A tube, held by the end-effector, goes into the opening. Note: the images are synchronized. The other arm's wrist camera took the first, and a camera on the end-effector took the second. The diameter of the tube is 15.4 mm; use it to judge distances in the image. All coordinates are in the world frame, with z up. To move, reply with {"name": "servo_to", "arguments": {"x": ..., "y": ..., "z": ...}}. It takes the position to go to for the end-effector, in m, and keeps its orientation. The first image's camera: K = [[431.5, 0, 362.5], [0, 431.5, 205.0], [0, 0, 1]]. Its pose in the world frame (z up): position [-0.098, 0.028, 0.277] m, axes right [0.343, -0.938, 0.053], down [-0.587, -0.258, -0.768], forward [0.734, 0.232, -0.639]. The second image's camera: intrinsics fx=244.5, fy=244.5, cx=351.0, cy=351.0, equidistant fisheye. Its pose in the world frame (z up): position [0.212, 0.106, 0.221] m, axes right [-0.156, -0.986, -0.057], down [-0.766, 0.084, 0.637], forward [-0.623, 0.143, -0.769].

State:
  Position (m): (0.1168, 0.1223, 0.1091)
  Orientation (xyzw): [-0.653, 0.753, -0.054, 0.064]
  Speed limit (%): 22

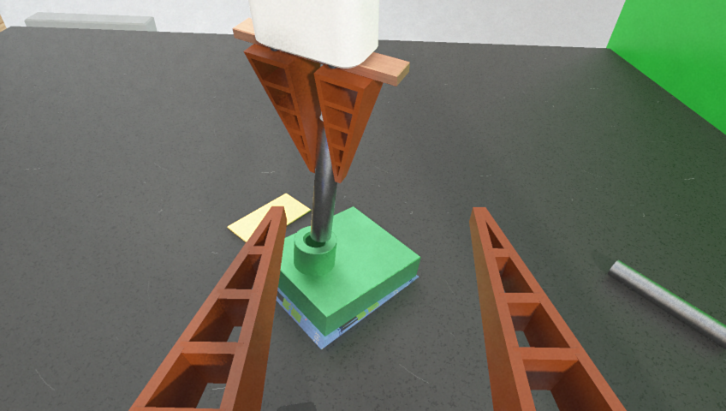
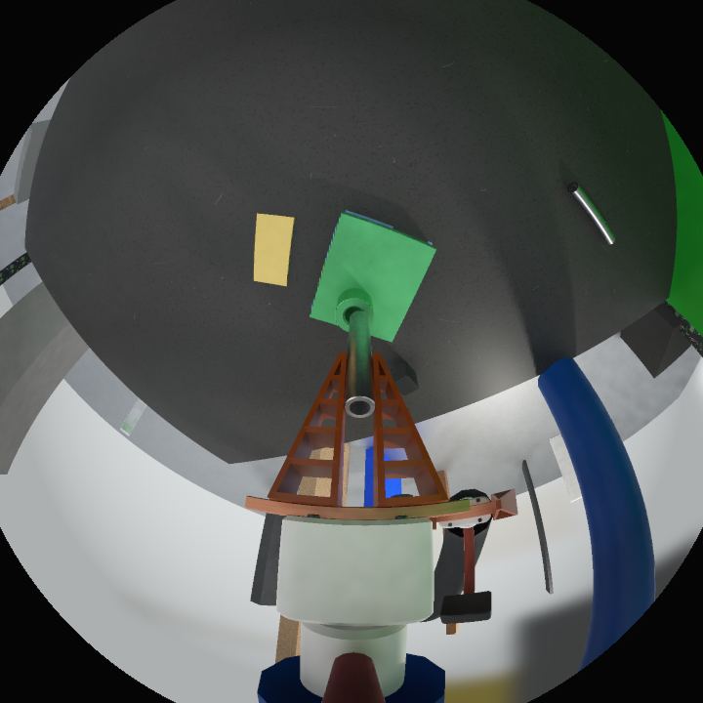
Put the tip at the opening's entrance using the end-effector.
{"name": "servo_to", "arguments": {"x": 0.1168, "y": 0.1265, "z": 0.1035}}
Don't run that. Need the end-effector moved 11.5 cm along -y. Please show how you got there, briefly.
Now at (0.1168, 0.1223, 0.1091)
Move by (0.0000, -0.1150, 0.0000)
x: 0.1168 + 0.0000 = 0.1168
y: 0.1223 - 0.1150 = 0.0073
z: 0.1091 + 0.0000 = 0.1091
Answer: {"name": "servo_to", "arguments": {"x": 0.1168, "y": 0.0073, "z": 0.1091}}
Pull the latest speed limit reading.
22%
